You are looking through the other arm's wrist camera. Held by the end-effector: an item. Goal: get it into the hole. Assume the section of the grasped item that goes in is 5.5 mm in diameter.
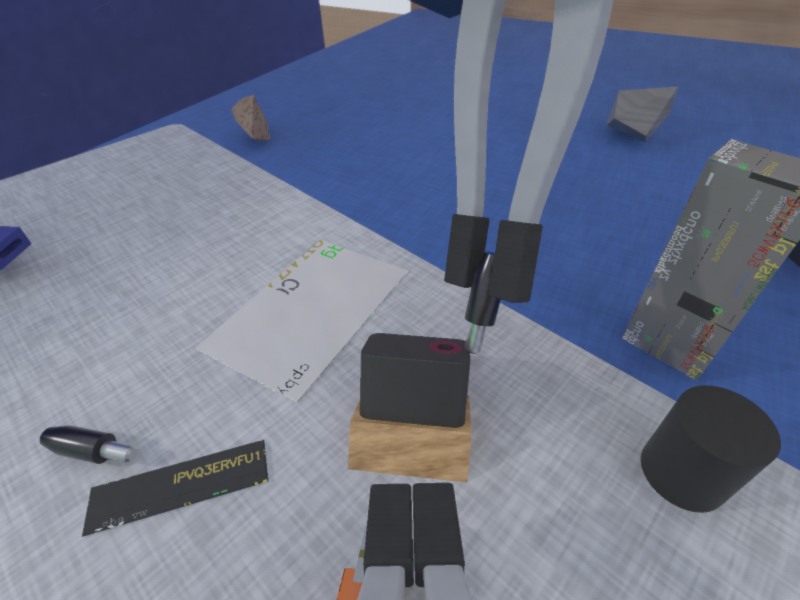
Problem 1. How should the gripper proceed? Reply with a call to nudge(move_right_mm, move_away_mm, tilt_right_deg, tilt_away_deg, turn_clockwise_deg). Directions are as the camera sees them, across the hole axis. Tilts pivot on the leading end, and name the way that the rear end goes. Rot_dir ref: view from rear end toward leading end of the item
nudge(-9.0, 2.6, -7, 1, 0)
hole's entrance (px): (445, 347)
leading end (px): (472, 351)
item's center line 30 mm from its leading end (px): (492, 263)
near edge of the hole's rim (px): (444, 350)
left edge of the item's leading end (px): (466, 350)
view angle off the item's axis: 68°
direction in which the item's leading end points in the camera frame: [-0.17, 0.94, 0.29]
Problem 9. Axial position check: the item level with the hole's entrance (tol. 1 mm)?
yes
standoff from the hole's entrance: 0 mm
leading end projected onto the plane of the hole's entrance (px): (472, 352)
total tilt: 8°
